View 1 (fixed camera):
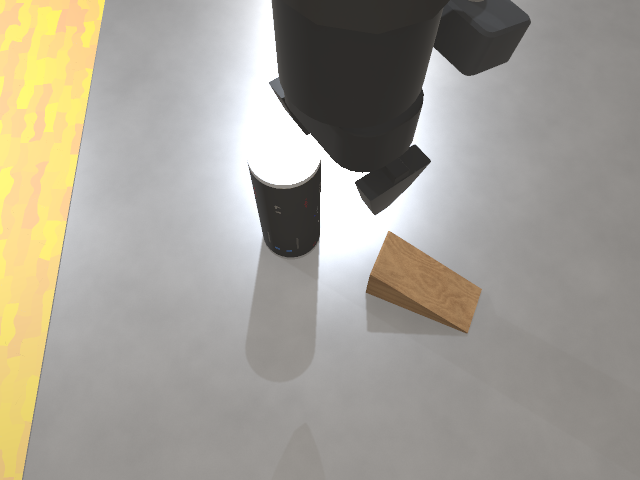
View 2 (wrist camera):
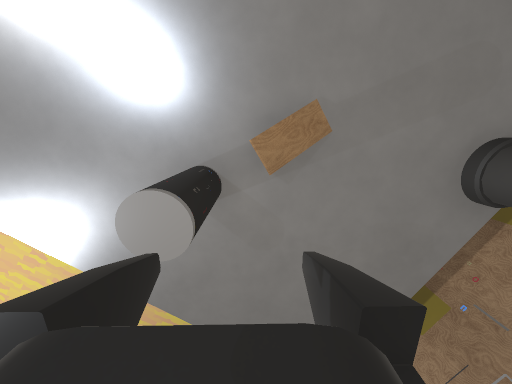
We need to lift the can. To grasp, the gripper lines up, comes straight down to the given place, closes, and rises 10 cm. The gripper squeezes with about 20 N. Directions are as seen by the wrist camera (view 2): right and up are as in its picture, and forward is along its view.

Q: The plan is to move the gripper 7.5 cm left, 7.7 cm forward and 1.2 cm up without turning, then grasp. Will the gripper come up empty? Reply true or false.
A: true

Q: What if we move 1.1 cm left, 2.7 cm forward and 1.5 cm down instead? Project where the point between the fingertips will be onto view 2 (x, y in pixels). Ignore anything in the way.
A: (217, 270)
